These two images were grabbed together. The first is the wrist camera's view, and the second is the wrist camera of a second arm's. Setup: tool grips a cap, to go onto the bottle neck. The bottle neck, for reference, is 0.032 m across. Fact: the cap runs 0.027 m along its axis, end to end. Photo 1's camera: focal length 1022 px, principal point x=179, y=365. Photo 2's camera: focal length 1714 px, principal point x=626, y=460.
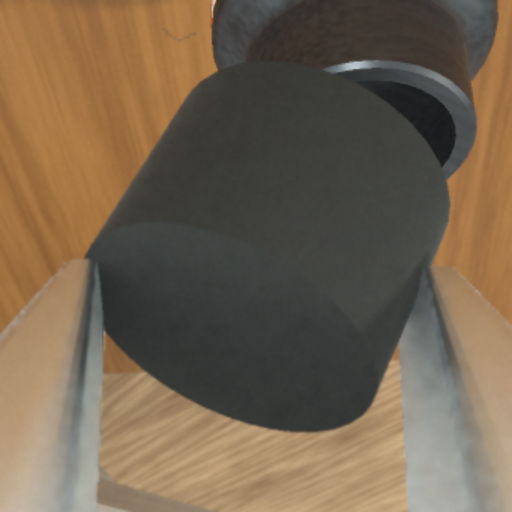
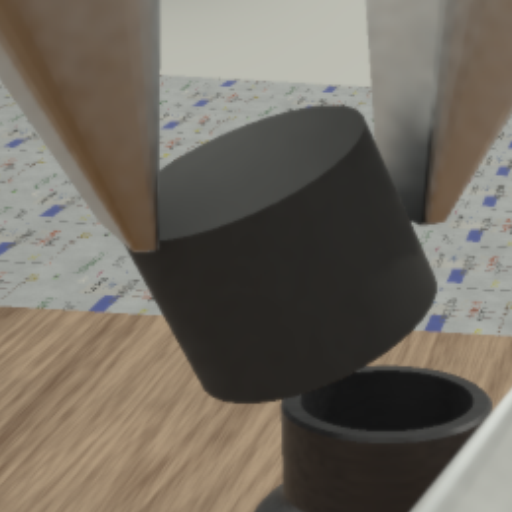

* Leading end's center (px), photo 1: x=307, y=179
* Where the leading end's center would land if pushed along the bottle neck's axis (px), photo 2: x=320, y=395
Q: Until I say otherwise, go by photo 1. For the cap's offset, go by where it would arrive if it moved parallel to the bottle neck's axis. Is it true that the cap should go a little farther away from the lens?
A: Yes
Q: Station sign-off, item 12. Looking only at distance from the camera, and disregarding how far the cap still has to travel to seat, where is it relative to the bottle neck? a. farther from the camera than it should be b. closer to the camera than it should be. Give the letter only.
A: b
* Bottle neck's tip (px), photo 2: x=387, y=399
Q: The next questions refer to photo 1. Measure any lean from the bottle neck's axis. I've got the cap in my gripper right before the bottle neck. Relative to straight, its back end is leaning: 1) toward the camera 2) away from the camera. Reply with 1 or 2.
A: 1
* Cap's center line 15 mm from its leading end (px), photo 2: x=276, y=244
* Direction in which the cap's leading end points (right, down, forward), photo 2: [0.32, 0.79, 0.52]
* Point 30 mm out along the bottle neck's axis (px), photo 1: x=375, y=330
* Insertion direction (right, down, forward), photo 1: [0.02, -0.88, 0.47]
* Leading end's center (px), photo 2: x=319, y=330
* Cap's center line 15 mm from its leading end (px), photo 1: x=263, y=262
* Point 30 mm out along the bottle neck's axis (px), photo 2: x=386, y=206
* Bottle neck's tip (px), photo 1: x=360, y=147
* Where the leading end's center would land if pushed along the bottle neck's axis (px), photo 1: x=304, y=118
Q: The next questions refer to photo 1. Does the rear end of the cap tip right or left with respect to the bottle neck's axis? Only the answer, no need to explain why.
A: Left
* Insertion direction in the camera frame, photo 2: [-0.05, 0.92, 0.39]
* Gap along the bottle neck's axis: 10 mm
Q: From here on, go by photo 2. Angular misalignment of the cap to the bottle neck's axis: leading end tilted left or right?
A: Right
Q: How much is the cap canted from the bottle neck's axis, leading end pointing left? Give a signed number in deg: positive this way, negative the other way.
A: -23
